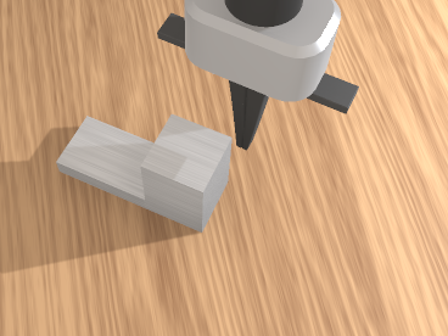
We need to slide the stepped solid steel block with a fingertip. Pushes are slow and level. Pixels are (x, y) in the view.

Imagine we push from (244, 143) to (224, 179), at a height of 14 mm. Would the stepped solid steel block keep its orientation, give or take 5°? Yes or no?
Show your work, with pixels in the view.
In the view, it goes mostly down.
The center of mass is at (167, 171). Projected to the push's height, it's at (167, 177).
The push's line passes right of the center of mass.
Pushing down, right of the center of mass, turns it clockwise.
Answer: No
